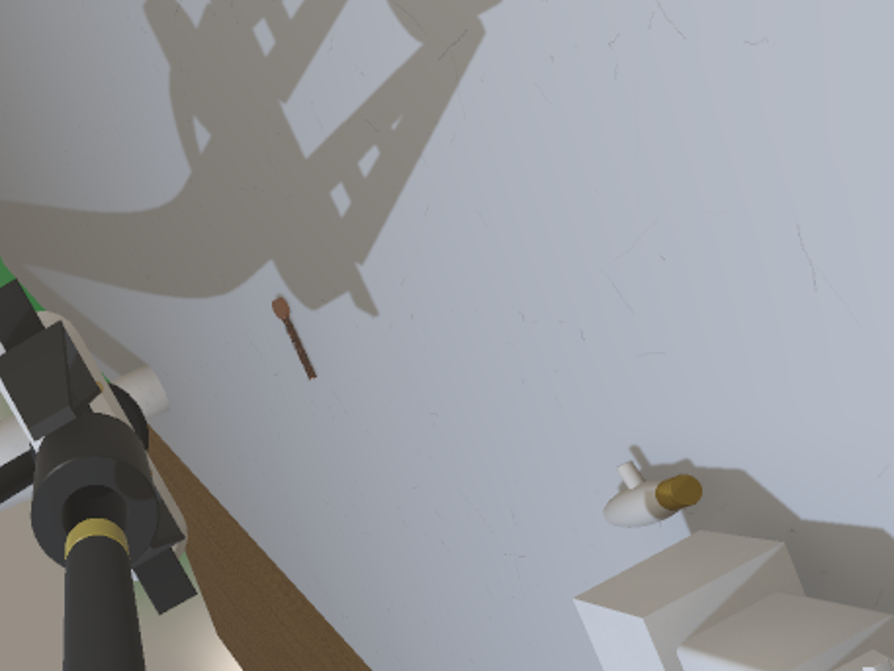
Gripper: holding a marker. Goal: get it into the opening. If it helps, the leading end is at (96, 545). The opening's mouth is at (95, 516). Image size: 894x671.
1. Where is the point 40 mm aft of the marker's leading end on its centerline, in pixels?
(101, 633)
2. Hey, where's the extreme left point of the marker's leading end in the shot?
(70, 547)
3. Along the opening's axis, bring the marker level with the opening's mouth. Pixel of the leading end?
(95, 528)
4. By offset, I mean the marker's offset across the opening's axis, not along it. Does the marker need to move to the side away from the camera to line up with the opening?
No
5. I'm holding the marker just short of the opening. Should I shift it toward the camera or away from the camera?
I should shift it toward the camera.
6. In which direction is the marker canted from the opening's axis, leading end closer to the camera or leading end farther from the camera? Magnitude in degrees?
Farther, 3°
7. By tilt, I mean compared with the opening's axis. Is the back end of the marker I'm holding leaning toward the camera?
Yes.
